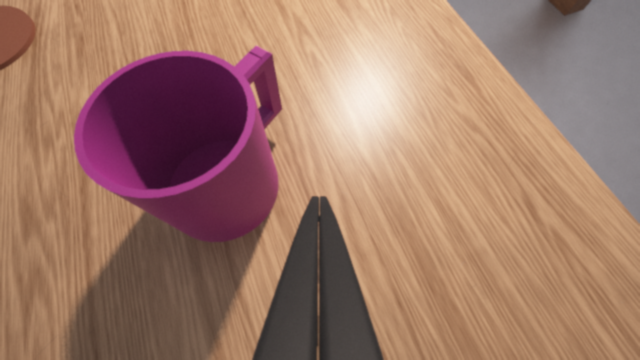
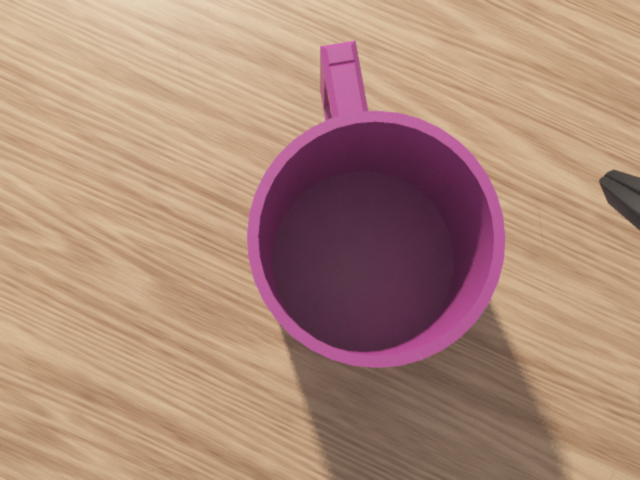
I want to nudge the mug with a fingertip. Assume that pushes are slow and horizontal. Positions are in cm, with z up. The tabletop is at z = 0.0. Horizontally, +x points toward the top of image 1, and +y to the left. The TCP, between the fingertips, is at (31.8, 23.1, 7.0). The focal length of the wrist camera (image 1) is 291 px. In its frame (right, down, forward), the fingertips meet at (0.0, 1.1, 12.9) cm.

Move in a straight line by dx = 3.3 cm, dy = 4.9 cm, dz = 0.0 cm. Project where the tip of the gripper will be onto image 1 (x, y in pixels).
(219, 141)

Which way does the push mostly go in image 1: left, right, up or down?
left

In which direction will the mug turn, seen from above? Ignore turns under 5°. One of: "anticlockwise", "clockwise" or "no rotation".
no rotation

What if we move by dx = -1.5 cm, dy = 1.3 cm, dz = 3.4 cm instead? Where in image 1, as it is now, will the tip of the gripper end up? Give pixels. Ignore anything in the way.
(277, 215)
